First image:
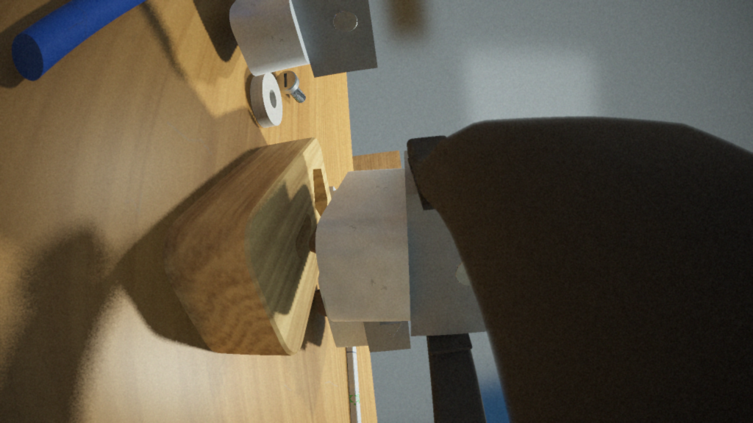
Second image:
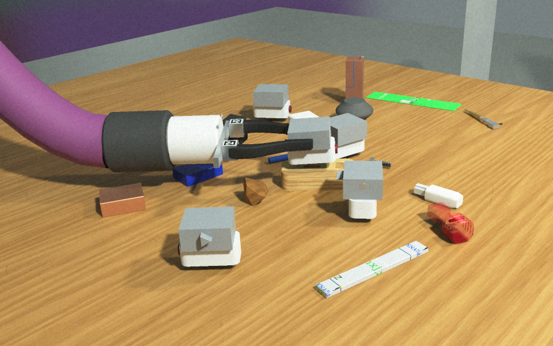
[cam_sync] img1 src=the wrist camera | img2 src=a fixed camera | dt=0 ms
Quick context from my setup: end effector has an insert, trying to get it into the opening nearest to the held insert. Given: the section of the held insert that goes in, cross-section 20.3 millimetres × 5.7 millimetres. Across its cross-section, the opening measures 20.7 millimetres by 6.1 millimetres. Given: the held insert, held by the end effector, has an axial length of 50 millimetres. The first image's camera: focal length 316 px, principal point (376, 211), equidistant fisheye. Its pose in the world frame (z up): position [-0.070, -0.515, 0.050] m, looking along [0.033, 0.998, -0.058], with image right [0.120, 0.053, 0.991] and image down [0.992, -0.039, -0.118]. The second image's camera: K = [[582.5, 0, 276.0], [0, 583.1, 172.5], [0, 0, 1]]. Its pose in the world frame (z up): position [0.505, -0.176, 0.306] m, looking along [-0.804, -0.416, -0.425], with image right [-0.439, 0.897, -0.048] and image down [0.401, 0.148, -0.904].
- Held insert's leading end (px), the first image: (315, 235)
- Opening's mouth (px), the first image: (304, 234)
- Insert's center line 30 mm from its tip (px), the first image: (415, 232)
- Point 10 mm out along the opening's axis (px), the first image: (336, 230)
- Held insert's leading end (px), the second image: (313, 164)
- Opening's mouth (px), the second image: (312, 166)
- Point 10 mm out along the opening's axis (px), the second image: (311, 158)
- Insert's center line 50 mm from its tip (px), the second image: (309, 124)
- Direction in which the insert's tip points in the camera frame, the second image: [0.12, 0.88, 0.46]
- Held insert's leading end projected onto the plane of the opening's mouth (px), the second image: (313, 166)
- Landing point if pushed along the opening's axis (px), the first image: (306, 236)
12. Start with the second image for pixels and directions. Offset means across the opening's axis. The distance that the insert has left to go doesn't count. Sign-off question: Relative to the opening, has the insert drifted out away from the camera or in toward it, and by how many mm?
In toward the camera, 1 mm
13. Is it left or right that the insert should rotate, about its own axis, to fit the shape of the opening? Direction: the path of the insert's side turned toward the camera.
Right
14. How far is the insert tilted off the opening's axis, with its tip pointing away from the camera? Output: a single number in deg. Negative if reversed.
2.7
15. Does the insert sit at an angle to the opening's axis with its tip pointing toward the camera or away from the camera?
Away
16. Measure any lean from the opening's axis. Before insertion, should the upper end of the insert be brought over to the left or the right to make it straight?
right
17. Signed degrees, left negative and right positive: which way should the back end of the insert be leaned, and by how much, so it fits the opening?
+3.9°
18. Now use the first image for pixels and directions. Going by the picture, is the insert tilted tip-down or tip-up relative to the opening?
tip-up
